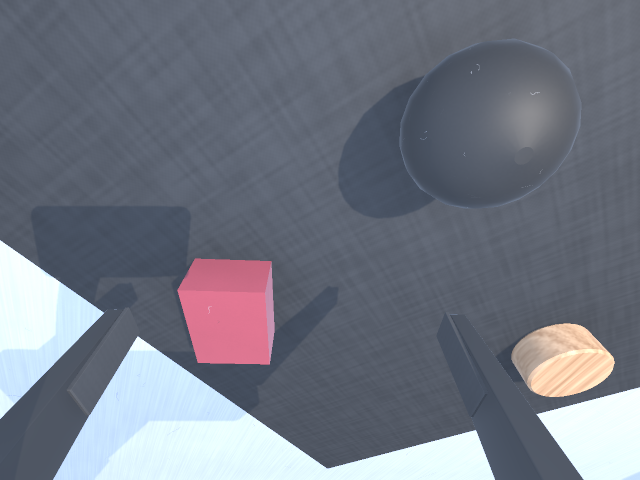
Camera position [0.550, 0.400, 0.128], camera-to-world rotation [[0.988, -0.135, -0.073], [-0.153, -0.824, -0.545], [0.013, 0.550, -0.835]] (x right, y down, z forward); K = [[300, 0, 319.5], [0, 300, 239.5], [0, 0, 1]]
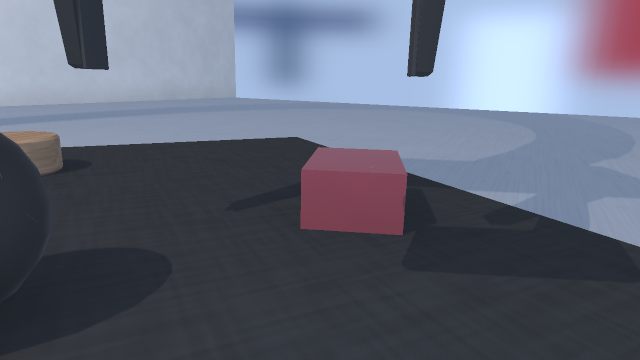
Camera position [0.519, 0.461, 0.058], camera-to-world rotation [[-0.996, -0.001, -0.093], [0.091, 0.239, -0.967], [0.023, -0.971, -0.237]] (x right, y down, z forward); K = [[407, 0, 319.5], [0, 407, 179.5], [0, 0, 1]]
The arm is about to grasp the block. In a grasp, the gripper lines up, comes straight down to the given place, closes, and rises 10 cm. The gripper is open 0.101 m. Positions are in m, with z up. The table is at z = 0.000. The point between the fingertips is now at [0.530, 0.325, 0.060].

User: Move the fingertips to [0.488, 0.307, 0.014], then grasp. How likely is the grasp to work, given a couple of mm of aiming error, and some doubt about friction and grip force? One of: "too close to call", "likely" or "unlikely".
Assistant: likely
